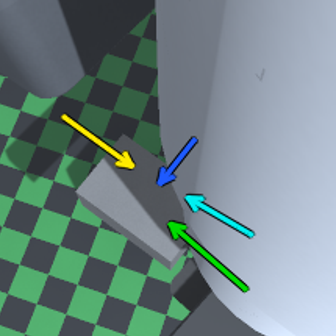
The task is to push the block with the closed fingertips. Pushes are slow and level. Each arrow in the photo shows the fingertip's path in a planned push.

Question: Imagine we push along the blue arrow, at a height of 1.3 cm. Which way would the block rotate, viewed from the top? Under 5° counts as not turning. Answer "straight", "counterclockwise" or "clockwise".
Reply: straight

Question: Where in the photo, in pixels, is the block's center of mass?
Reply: (147, 203)

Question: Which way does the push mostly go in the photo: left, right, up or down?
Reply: down

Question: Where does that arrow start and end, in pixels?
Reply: From (194, 139) to (160, 182)
